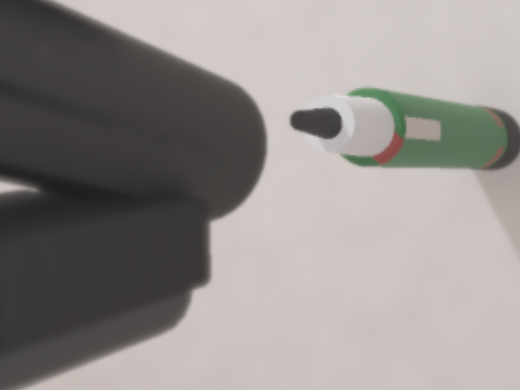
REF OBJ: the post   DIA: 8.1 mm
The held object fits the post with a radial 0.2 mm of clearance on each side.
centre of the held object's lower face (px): [202, 149]
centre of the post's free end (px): [298, 120]
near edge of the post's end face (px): [307, 121]
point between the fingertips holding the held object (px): [104, 84]
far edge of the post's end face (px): [289, 119]
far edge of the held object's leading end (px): [140, 144]
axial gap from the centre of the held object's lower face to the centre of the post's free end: 43 mm
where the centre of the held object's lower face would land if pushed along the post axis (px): [386, 156]
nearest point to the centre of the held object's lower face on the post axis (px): [94, 100]
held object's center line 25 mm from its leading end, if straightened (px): [8, 141]
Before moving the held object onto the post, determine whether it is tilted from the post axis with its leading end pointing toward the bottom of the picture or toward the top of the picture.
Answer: down
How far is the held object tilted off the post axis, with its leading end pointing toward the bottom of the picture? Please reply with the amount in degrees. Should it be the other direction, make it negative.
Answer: 8.3
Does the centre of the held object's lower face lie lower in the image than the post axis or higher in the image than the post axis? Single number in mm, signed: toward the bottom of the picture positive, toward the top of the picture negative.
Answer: 3
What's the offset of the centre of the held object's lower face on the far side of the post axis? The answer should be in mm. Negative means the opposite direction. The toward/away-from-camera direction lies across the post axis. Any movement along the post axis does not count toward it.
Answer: -11
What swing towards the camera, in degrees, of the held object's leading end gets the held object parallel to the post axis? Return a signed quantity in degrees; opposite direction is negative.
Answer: -1.0
